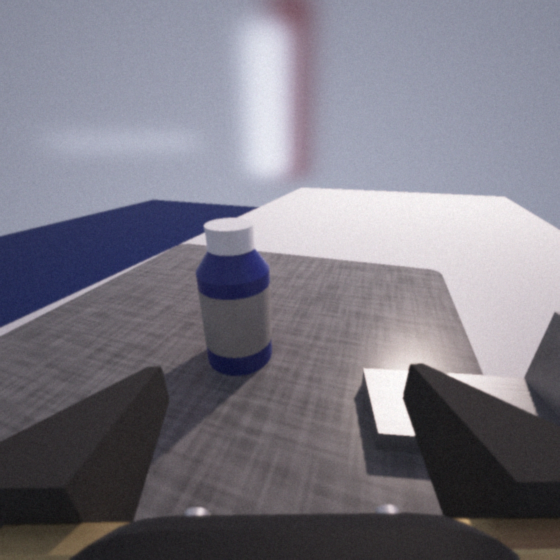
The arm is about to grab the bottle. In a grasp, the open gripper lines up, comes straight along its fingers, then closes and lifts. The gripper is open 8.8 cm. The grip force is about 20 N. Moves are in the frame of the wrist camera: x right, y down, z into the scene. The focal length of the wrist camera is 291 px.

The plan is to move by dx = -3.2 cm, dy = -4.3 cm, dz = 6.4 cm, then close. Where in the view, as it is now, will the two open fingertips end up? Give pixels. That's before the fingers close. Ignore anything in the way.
[154, 271] and [303, 269]

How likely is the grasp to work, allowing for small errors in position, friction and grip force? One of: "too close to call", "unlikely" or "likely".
likely

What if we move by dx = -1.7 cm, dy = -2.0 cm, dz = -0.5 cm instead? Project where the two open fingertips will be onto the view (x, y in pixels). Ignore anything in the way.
[111, 331] and [362, 328]

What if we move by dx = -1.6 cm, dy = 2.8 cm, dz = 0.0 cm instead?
[121, 459] and [360, 456]
